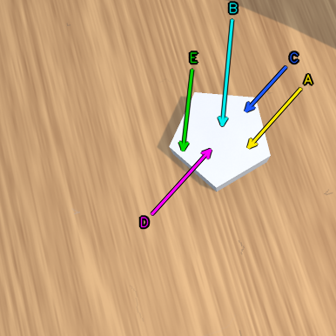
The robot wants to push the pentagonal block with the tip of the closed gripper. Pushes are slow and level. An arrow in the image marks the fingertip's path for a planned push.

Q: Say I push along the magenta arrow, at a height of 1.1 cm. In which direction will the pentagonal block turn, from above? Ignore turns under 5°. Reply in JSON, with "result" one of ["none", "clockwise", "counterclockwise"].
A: {"result": "none"}
